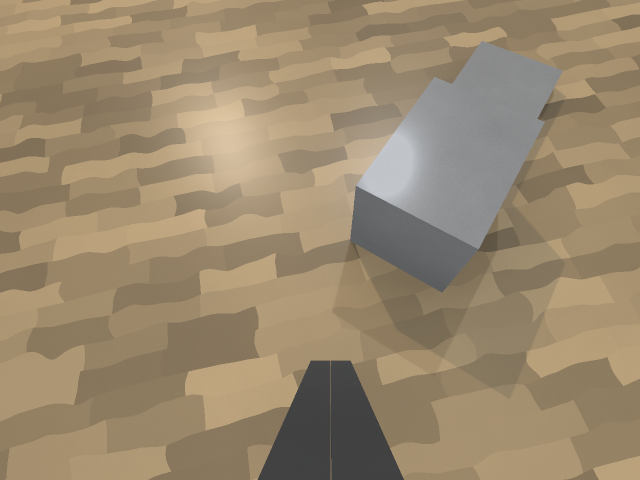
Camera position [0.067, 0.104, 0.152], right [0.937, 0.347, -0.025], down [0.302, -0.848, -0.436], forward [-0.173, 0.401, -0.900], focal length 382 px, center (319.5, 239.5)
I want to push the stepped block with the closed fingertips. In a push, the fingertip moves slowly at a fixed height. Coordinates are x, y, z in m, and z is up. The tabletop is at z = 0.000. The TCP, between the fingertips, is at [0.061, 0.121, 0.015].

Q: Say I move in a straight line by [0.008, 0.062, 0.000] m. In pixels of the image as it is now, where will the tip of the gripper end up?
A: [400, 224]

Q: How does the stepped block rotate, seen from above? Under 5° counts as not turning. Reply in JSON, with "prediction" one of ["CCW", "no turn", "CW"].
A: {"prediction": "no turn"}

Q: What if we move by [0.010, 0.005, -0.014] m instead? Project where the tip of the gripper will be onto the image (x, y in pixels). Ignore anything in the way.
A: [360, 370]

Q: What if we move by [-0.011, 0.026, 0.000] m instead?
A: [325, 289]

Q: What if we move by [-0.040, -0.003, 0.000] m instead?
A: [223, 335]
